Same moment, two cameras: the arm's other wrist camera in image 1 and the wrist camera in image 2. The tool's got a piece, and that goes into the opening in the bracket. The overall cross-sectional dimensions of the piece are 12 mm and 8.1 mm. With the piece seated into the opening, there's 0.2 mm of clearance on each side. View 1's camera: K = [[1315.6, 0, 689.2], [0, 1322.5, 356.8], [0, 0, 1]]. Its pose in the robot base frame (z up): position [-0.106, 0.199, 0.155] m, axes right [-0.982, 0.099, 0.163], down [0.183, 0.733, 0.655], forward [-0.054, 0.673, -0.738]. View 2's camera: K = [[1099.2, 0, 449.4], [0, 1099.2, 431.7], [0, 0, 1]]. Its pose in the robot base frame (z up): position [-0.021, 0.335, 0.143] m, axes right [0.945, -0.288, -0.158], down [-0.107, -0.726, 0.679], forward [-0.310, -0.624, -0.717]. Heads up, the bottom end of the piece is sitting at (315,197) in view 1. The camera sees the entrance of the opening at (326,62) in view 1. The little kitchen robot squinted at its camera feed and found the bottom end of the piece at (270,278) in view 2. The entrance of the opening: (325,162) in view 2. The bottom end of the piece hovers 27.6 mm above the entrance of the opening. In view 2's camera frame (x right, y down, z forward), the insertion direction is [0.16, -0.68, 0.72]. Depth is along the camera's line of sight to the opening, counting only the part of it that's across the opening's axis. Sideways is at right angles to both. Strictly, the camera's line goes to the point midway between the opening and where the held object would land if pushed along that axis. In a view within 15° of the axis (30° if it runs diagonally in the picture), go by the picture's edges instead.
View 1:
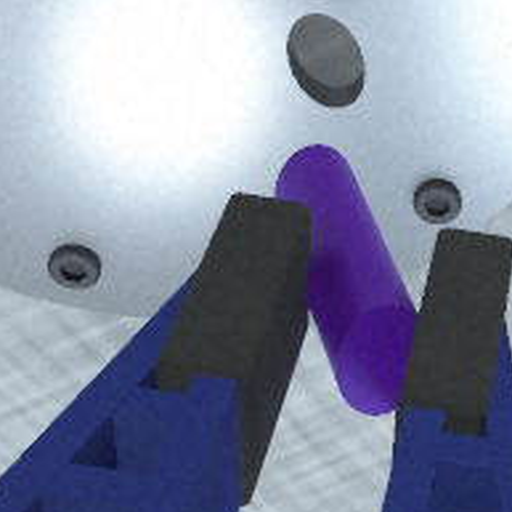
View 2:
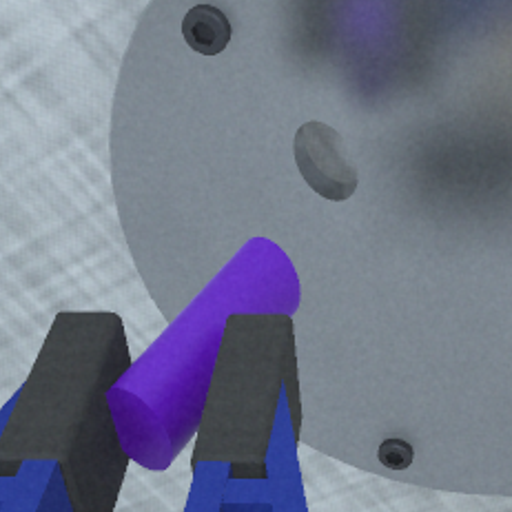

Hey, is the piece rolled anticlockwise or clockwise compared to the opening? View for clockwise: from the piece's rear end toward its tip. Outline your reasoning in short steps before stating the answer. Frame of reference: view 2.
Across its tip, its midline runs from (241,270) to (300,287)
Matched to the opening, that would run from (243,278) to (297,278)
So it's rolled about 18° clockwise
Answer: Clockwise

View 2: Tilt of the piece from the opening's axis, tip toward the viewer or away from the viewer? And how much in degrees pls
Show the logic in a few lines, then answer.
If it were straight, the piece would be seen about 40° from end-on
It's seen about 50° from end-on
Its rear end leans 50 - 40 = 10° away from the viewer, so its tip points toward the viewer
Answer: Toward, 10 degrees

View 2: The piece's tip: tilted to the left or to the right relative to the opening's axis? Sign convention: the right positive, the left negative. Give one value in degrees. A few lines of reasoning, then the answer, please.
Tip at (270,278)
20 mm back along its center line: (176,386)
If it were straight, that would be at (218,388)
The difference has a component of 38.9 px to the left
At about 9.62 px/mm, that's 38.9 / 9.62 = 4.0 mm
Its rear end leans asin(4.0 / 20) = 12° that way, so its tip points to the right
Answer: 12

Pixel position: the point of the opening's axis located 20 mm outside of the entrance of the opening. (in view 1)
(318,155)

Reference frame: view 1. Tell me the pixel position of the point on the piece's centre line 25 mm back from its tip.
(376,346)

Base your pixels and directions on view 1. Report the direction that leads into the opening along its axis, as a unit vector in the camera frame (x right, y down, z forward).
[-0.16, -0.65, 0.74]

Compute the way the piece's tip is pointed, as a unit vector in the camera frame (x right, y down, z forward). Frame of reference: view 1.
[-0.41, -0.60, 0.68]

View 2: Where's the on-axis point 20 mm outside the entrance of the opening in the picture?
(287,243)

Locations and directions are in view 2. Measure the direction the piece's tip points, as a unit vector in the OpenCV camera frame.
[0.40, -0.67, 0.63]

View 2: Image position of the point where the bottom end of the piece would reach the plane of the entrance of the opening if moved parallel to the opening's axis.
(325,162)

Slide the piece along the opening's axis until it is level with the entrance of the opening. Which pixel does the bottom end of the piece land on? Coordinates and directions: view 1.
(326,62)

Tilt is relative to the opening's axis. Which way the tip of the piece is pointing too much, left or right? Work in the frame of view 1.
It points too much to the left.

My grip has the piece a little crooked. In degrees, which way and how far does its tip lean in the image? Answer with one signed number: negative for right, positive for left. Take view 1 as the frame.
14°
